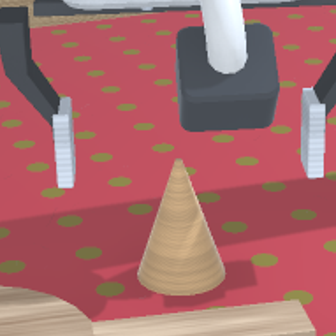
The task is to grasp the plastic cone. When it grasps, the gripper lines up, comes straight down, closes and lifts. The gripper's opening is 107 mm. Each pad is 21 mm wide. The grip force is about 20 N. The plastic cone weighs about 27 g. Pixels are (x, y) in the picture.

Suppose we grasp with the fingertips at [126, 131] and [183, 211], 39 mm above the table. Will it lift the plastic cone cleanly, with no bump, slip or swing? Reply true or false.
true
